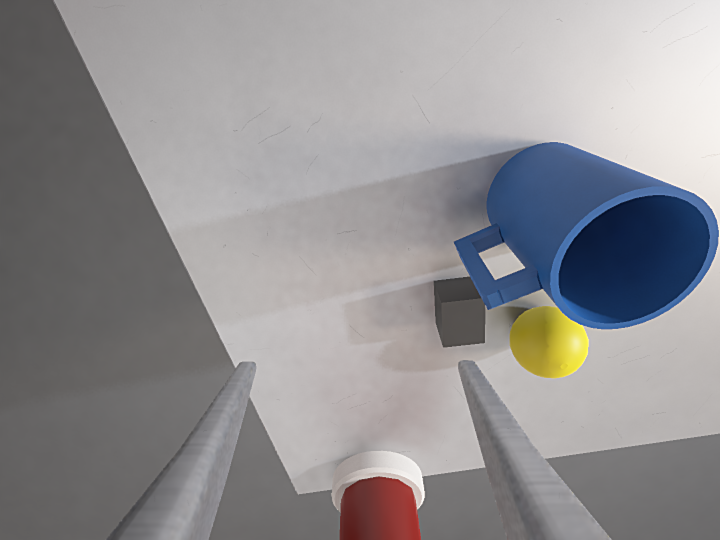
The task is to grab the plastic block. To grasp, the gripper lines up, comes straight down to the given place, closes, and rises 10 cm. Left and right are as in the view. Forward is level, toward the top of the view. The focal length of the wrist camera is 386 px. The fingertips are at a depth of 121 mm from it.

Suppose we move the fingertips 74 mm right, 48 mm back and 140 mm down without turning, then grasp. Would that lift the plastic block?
No.
